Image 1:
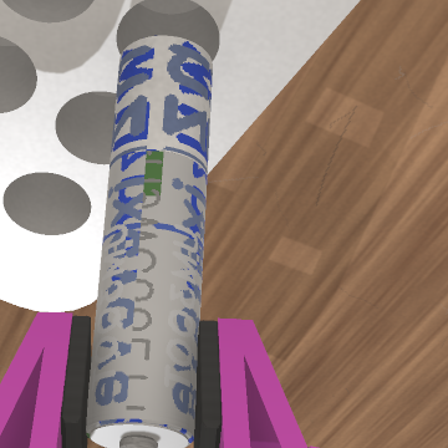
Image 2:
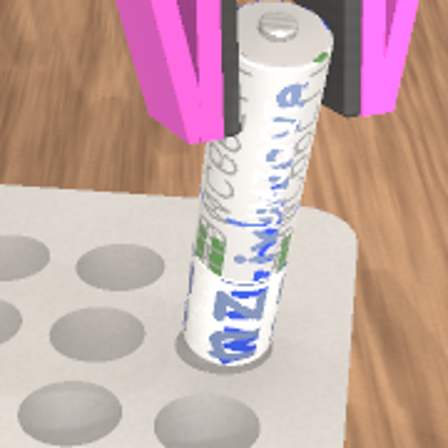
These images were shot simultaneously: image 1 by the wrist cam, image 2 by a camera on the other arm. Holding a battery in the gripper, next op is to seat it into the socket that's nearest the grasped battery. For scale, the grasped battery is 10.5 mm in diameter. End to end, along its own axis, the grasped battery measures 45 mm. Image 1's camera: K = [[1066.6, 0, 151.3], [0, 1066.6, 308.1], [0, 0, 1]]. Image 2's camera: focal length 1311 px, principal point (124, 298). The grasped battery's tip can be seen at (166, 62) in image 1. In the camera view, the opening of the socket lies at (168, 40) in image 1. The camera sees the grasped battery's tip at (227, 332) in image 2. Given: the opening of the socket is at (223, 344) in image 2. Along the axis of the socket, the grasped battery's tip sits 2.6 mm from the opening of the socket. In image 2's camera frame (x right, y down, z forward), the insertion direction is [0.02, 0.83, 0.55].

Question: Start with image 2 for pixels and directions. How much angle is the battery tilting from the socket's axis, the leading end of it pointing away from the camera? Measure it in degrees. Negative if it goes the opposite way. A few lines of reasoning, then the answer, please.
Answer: If it were straight, the battery would be seen about 55° from end-on
It's seen about 40° from end-on
Its rear end leans 55 - 40 = 15° towards the camera, so its leading end points away from the camera
=> 15
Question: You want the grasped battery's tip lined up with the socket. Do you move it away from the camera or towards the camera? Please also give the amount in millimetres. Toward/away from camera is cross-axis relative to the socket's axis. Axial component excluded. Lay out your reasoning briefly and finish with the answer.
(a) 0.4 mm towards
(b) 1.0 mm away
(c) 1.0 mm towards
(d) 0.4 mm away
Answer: Image 2: leading end at (227, 332), socket at (223, 344)
Image 1: leading end at (166, 62), socket at (168, 40)
Let g be the gap along the axis, d the offset away from image 2's camera, and s the offset to the right in image 2
s ≈ 0.4 mm
In image 2 it looks 1.5 mm out along the axis: 0.81 g + 0.58 d = 1.5
In image 1 it looks 2.4 mm out along the axis: 0.59 g - 0.74 d + 0.32 s = 2.4
Solving: g = 2.6 mm, d = -1.0 mm
=> b
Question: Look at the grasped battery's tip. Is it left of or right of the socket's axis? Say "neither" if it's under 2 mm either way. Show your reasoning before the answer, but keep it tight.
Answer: Leading end at (227, 332), socket at (223, 344)
Gap along the axis ≈ 2.6 mm
Pushed straight in, it lands at (226, 350)
Its miss has a component of 3.0 px right
Scale that way ≈ 8.4 px/mm
Offset = 3.0 / 8.4 = 0.4 mm
=> neither
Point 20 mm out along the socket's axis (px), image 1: (162, 160)
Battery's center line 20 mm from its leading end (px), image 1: (154, 219)
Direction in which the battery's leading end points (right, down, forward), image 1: [0.06, -0.91, 0.40]
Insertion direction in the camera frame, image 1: [0.04, -0.77, 0.64]
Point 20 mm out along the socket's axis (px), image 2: (227, 199)
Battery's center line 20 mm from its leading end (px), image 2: (246, 213)
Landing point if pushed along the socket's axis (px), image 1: (166, 48)
